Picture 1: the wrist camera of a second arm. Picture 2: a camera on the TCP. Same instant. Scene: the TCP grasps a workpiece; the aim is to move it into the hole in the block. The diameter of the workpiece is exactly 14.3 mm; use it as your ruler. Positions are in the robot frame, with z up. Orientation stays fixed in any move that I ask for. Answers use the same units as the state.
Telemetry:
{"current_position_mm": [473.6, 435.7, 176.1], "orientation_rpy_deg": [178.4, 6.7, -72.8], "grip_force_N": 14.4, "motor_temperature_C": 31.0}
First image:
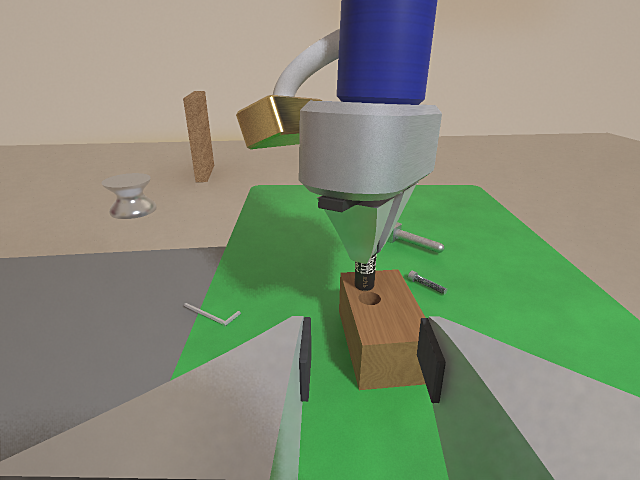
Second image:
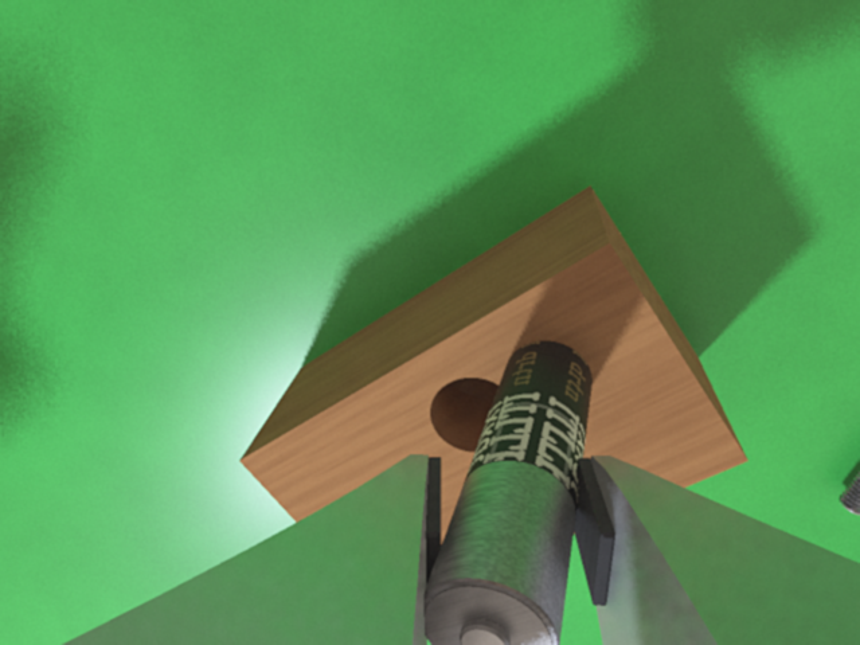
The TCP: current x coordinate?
473.6
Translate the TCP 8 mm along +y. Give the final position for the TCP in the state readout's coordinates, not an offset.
[473.6, 443.7, 176.1]
